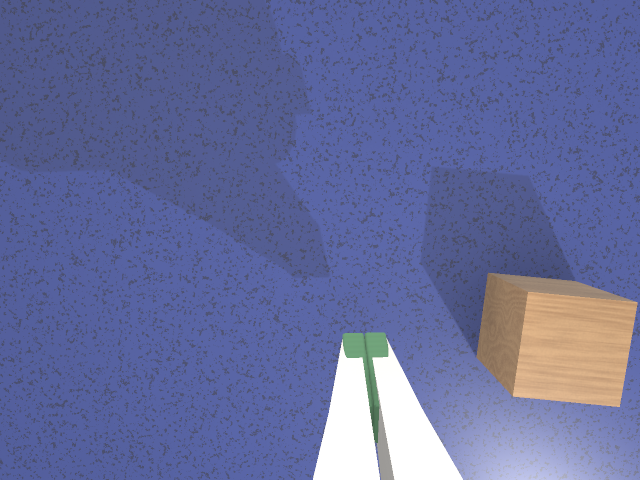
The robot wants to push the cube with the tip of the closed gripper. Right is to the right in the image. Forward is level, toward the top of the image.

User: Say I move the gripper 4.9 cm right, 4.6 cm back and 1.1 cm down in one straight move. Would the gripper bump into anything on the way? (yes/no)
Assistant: no

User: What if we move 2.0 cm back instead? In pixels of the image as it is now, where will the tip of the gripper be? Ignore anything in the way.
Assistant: [363, 402]
